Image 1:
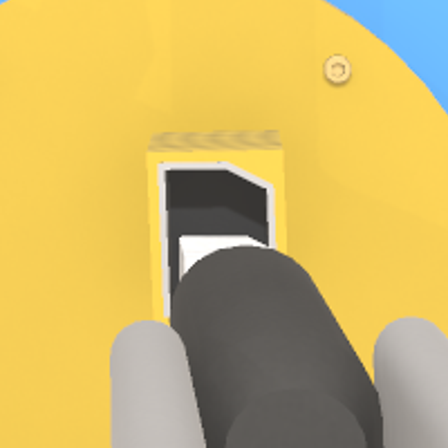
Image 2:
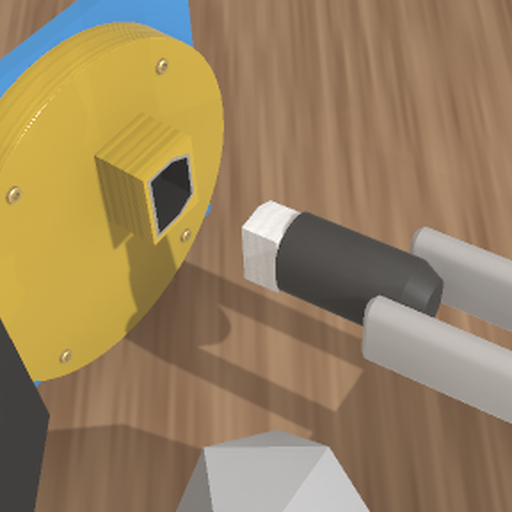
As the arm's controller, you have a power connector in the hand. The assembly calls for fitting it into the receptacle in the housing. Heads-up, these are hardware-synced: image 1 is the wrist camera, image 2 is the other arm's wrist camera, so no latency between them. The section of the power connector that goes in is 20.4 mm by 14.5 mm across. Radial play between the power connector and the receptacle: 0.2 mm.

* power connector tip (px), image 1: (236, 315)
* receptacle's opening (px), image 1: (218, 239)
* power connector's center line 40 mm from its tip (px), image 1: (279, 433)
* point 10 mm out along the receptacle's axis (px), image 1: (217, 256)
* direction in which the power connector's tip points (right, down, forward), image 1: [0.01, 0.01, 1.00]
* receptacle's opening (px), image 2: (172, 191)
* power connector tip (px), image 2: (256, 235)
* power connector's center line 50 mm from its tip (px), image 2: (426, 307)
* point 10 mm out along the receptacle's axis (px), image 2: (201, 207)
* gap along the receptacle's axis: 26.5 mm
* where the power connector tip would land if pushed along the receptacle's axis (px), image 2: (178, 194)
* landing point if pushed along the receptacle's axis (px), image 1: (234, 260)
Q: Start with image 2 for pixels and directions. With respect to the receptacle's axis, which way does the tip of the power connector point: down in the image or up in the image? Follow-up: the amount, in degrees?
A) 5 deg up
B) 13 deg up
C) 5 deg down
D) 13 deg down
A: C
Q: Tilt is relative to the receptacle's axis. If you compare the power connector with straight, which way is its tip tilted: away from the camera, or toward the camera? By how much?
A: Toward the camera, 3 degrees
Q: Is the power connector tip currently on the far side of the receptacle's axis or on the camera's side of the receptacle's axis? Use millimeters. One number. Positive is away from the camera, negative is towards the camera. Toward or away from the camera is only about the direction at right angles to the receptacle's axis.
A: 4.0
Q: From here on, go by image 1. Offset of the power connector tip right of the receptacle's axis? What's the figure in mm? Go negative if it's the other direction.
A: 2.5
